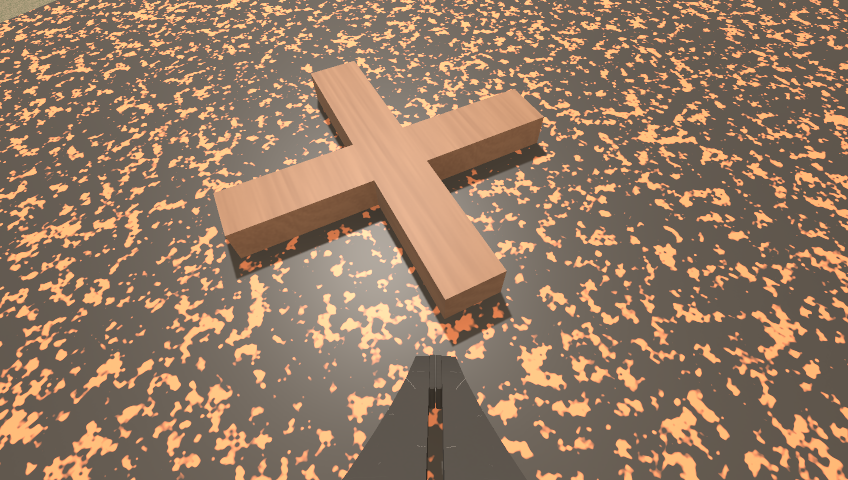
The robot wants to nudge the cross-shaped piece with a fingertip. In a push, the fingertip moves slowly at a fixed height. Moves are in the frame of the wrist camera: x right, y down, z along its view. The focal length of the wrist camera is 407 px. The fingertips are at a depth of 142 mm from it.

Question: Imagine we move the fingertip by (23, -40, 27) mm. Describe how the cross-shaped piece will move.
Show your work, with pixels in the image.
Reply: The push goes from (435, 364) to (489, 247).
In the image, it goes mostly up.
The center of mass is at (390, 165).
The push's line passes right of the center of mass.
Pushing up, right of the center of mass, turns it counterclockwise.
Answer: It slides, and turns counterclockwise by about 15° (seen from above).

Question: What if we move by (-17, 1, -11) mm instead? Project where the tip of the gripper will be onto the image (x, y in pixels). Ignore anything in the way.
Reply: (382, 379)

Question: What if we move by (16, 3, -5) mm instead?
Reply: (483, 378)
